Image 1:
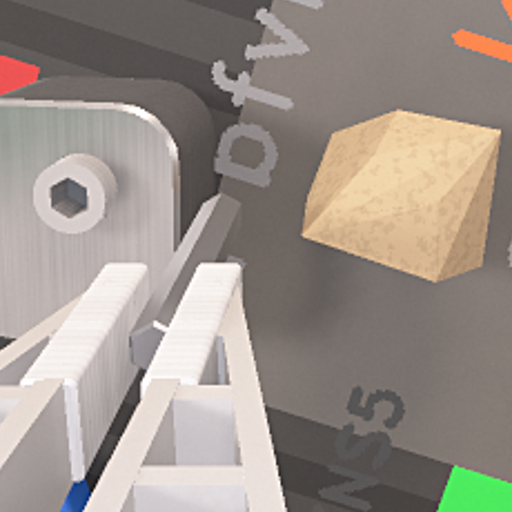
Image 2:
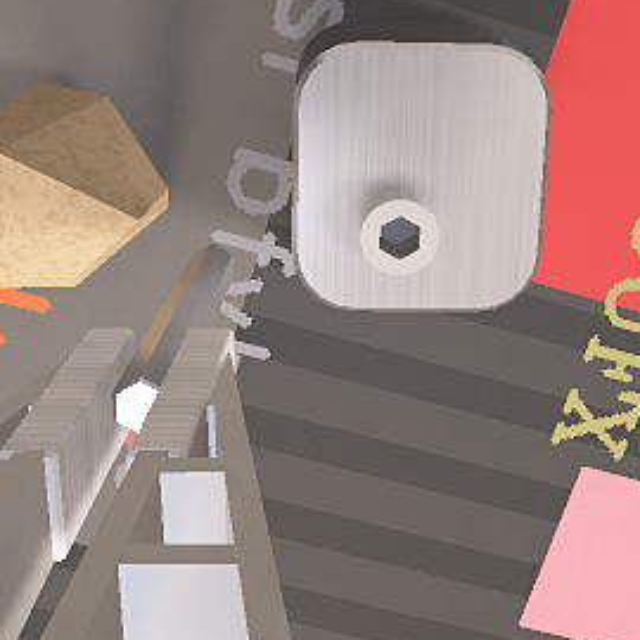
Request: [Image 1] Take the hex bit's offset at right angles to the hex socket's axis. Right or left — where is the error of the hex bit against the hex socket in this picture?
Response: Right
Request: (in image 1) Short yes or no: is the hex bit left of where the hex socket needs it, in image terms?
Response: No
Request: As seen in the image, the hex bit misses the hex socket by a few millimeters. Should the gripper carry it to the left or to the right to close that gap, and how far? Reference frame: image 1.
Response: To the left, 31.3 mm
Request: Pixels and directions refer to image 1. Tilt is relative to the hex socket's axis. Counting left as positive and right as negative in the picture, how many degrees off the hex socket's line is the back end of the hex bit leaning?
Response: -3°
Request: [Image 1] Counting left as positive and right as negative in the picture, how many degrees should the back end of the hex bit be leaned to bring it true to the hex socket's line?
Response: 3°
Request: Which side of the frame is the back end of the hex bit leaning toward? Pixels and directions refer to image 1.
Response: Right
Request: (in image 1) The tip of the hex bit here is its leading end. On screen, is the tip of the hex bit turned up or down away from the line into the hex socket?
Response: up
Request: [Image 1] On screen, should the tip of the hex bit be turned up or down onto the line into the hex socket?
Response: down
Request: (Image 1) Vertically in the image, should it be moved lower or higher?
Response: Lower
